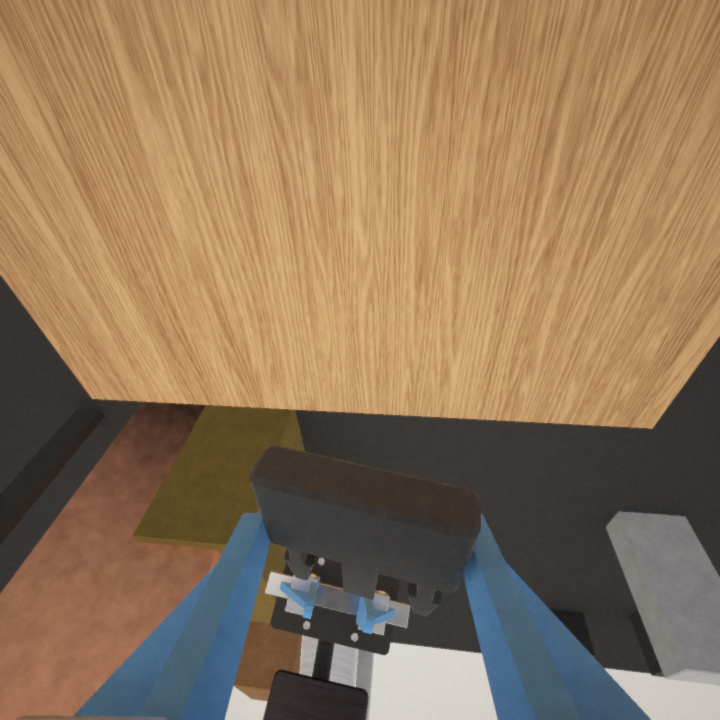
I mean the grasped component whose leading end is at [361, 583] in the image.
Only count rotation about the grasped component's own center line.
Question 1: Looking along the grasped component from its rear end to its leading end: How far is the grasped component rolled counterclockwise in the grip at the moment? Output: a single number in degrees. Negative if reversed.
-15
